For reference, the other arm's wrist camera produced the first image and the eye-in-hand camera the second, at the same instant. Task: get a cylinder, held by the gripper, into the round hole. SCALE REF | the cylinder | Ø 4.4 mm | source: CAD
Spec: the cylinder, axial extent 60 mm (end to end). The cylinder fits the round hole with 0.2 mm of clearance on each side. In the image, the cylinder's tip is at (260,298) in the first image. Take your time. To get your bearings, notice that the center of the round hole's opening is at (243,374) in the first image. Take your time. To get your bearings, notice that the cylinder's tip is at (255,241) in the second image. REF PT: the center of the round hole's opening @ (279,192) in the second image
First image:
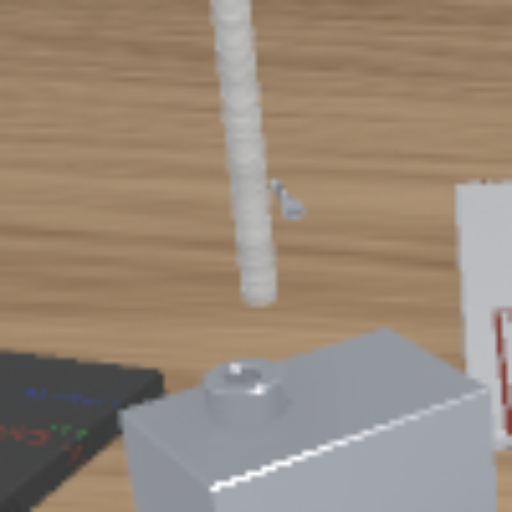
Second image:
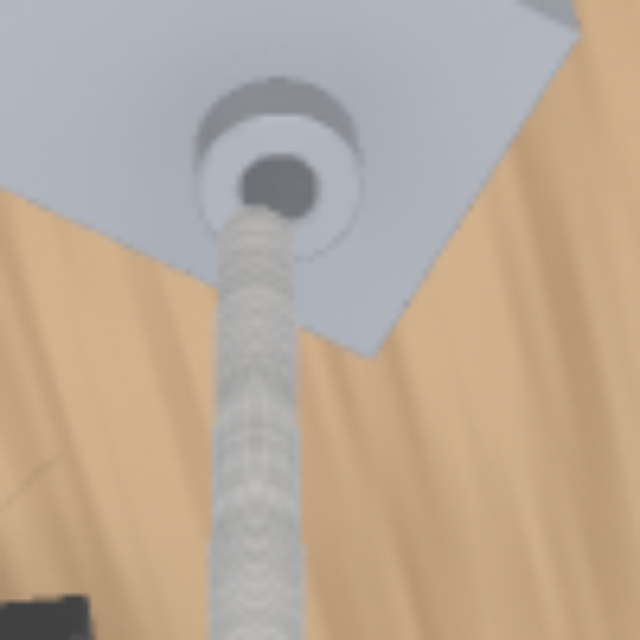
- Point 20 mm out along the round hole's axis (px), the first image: (224,235)
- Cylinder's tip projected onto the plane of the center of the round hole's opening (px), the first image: (269,372)
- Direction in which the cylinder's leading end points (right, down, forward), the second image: [0.00, -0.32, 0.95]
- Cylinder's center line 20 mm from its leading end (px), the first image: (245,152)

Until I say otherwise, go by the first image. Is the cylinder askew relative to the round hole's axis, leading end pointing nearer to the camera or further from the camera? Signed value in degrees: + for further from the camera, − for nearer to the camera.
-0.7
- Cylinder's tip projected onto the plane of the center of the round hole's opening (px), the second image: (252,150)
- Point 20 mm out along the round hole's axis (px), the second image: (290,372)
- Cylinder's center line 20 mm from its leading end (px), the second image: (255,441)

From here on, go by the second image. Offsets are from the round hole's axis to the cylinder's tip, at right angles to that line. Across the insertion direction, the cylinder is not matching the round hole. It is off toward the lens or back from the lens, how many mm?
Toward the lens, 3 mm.

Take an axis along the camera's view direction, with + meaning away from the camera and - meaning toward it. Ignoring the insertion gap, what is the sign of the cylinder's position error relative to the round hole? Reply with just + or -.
-
